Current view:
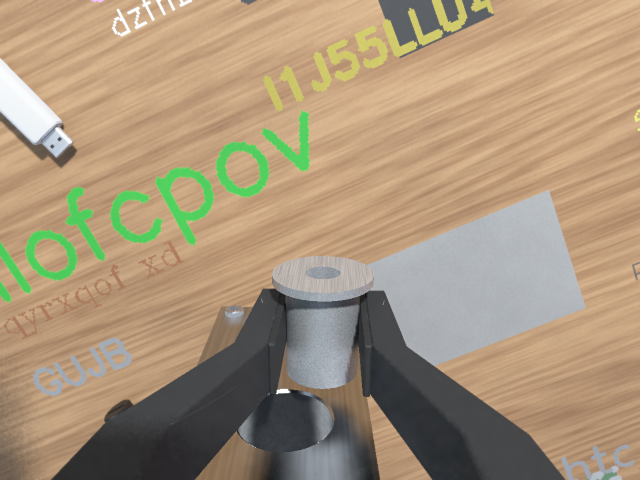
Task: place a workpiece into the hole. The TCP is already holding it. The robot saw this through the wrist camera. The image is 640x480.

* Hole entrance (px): (284, 418)
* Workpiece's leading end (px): (322, 368)
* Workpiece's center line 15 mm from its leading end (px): (322, 313)
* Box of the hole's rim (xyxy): [237, 390, 331, 450]
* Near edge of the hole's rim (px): (283, 450)
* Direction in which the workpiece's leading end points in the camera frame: [-0.01, 0.95, 0.30]
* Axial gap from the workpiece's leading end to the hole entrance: 8 mm
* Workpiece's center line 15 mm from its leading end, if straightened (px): (322, 313)
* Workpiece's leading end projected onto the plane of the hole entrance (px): (321, 396)
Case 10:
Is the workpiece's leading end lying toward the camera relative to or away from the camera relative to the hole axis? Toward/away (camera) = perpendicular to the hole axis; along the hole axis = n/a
Away
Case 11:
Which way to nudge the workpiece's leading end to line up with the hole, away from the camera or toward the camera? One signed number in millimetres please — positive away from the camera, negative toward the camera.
-9
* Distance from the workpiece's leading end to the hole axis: 13 mm
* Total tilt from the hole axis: 0°
